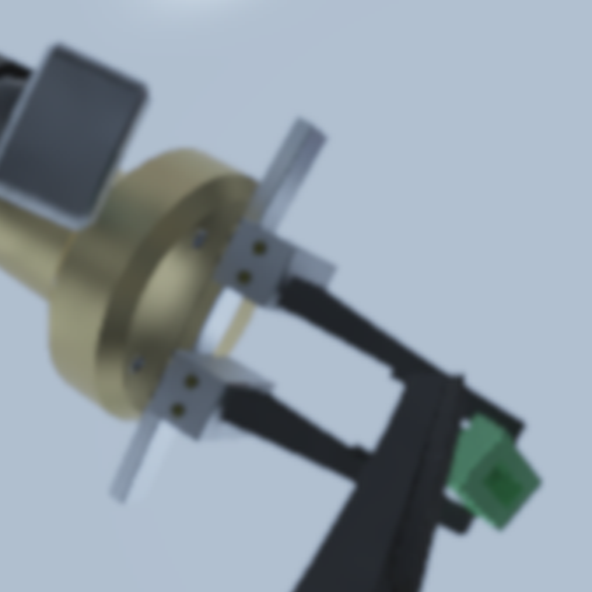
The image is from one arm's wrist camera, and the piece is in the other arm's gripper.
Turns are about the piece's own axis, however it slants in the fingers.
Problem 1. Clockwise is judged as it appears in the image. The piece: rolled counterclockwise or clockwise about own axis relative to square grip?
clockwise
